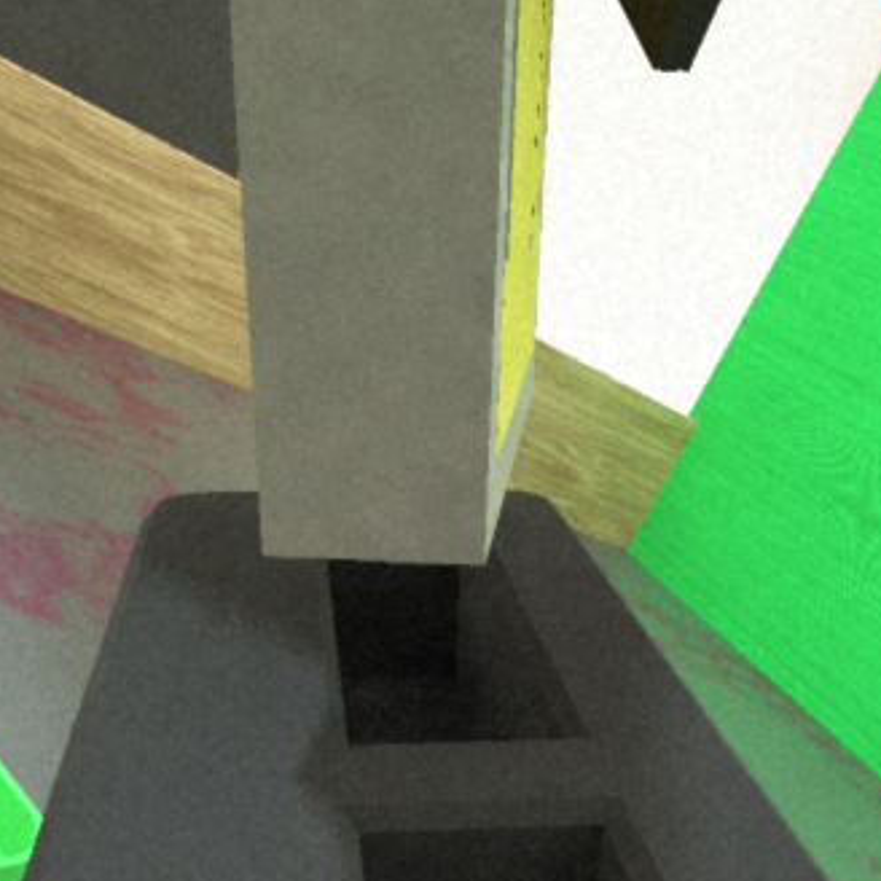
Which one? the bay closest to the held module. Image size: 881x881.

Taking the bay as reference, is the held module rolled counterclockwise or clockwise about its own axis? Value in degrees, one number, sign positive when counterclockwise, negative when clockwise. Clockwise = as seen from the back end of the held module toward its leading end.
-12.5
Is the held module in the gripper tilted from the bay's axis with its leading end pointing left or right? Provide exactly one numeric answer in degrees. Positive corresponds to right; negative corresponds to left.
0.0
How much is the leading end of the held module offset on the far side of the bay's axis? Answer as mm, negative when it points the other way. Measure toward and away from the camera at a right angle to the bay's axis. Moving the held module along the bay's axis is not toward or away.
-5
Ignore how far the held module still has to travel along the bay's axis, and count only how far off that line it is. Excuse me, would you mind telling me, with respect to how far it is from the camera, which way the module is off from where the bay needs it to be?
Too near the camera
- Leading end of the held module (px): (430, 454)
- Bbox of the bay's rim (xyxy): [321, 506, 569, 737]
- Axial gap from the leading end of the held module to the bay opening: 14 mm
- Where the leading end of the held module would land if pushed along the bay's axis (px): (427, 613)
